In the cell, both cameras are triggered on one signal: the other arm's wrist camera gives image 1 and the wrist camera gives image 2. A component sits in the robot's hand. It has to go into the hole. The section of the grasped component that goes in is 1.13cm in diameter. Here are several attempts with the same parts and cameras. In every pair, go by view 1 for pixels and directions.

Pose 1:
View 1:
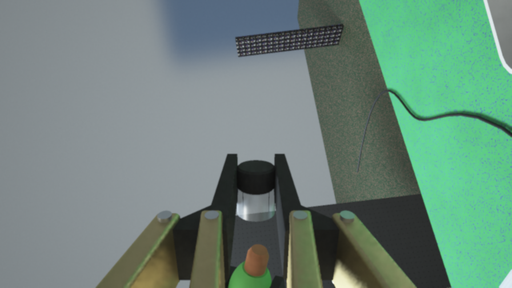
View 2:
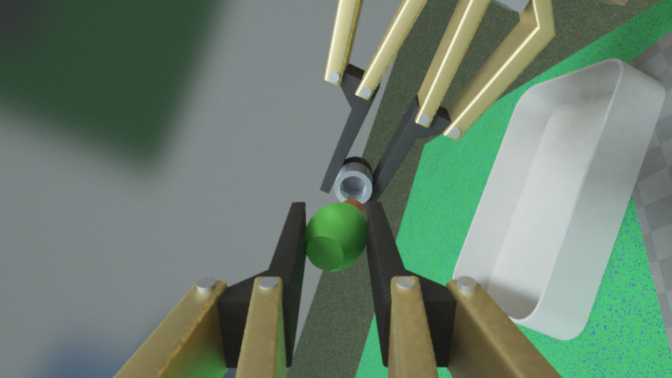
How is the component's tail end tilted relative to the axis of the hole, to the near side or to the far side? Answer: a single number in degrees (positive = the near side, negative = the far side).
-4
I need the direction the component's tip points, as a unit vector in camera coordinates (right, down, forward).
[0.20, -0.92, -0.34]
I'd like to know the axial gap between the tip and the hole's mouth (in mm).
21 mm

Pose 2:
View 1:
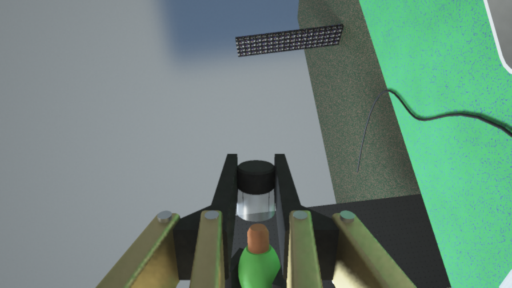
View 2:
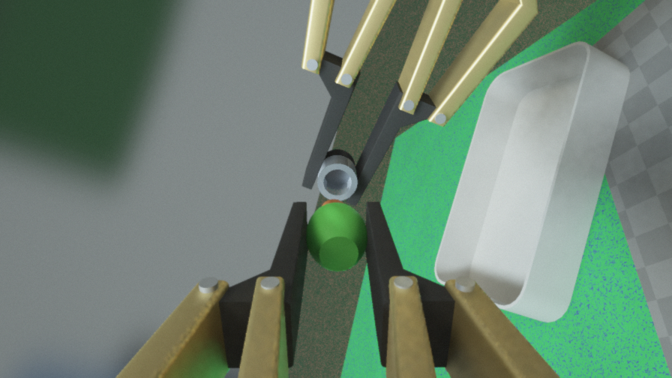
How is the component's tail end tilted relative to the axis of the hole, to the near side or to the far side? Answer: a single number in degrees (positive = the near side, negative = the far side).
3
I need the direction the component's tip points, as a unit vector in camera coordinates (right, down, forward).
[-0.04, -0.97, -0.22]
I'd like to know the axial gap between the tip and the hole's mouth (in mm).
13 mm

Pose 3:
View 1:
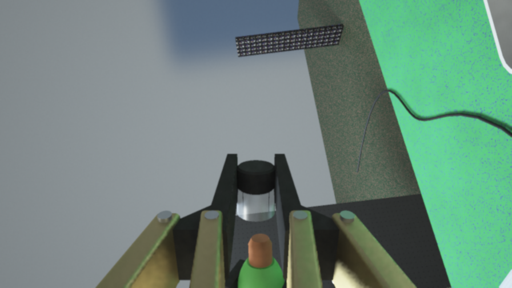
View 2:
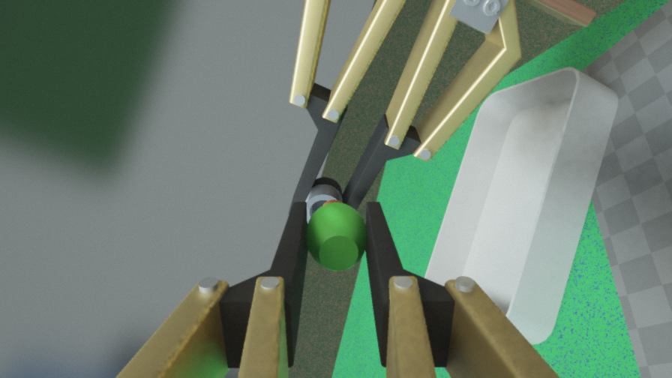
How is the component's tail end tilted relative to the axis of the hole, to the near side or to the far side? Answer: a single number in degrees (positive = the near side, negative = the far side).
4
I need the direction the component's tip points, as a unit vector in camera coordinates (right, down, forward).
[-0.03, -0.98, -0.21]
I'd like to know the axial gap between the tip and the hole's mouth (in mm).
10 mm

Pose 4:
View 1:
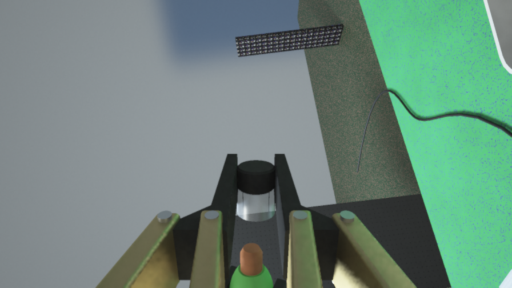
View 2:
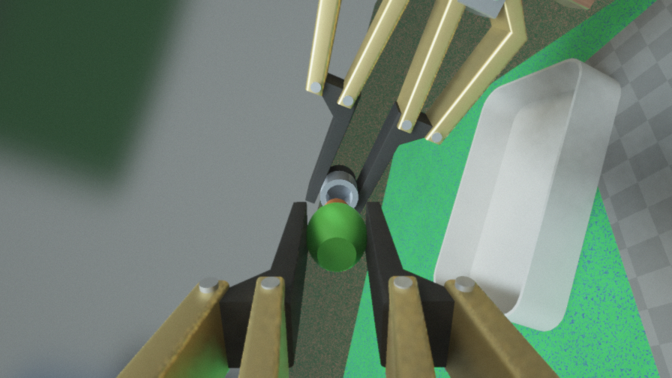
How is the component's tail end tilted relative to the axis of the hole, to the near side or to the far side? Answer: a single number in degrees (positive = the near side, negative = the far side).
0
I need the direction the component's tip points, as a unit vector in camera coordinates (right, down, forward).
[0.00, -0.96, -0.27]
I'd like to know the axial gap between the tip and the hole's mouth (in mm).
19 mm
